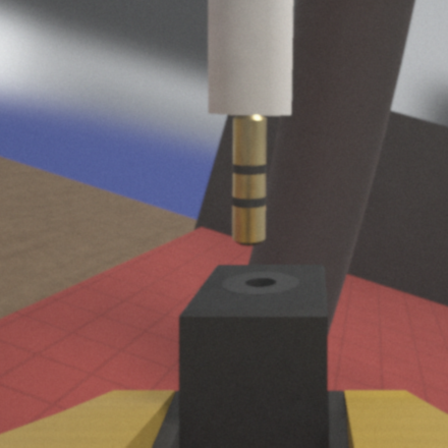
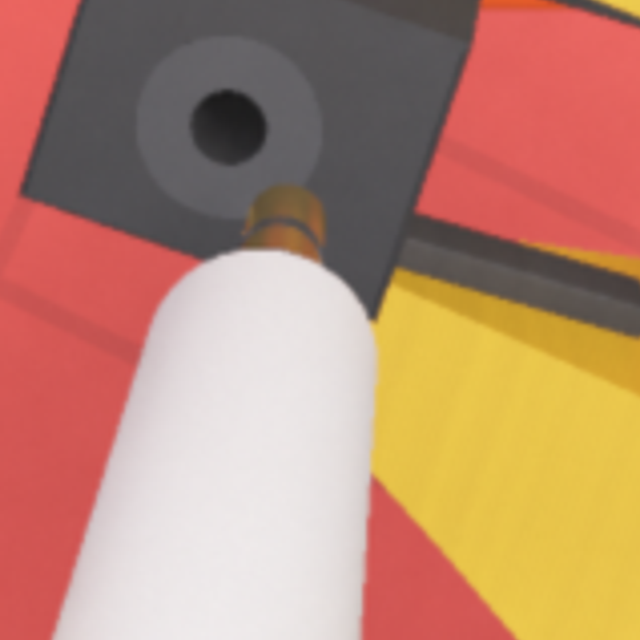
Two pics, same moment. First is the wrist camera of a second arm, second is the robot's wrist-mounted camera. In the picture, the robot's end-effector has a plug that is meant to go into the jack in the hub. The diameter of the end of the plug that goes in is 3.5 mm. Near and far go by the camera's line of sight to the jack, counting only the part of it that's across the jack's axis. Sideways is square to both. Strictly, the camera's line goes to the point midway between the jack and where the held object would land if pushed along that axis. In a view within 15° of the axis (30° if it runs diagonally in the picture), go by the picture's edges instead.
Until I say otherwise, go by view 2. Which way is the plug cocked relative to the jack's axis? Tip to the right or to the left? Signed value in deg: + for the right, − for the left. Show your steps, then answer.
Tip at [287, 217]
30 mm back along its center line: [216, 606]
If it were straight, that would be at [141, 601]
The difference has a component of 69.9 px to the right
At about 33.36 px/mm, that's 69.9 / 33.36 = 2.1 mm
Its back end leans asin(2.1 / 30) = 4° that way, so its tip points to the left
=> -4

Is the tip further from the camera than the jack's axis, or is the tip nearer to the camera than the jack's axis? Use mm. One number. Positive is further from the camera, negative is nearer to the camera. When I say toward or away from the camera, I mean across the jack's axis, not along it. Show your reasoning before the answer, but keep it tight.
View 2: tip at [287, 217], jack at [228, 127]
View 1: tip at [248, 242], jack at [260, 282]
Let g be the gap along the axis, d the offset away from view 2's camera, and s the offset to the right in view 2
s ≈ 4.2 mm
In view 2 it looks 2.3 mm out along the axis: 0.37 g + 0.93 d - 0.05 s = 2.3
In view 1 it looks 4.2 mm out along the axis: 0.96 g + 0.06 d - 0.27 s = 4.2
Solving: g = 5.5 mm, d = 0.5 mm
=> 0.5
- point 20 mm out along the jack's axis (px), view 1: [260, 111]
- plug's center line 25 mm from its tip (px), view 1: [251, 8]
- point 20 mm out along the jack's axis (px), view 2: [135, 308]
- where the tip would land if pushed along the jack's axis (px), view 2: [304, 172]
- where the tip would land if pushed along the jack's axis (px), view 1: [249, 293]

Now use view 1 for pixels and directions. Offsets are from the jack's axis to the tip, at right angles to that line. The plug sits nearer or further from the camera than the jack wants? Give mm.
Nearer, 4.0 mm.

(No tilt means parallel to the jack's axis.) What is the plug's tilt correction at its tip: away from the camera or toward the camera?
The tip needs 4° toward the camera.

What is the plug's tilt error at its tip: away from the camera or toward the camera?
The tip is off by 4° away from the camera.
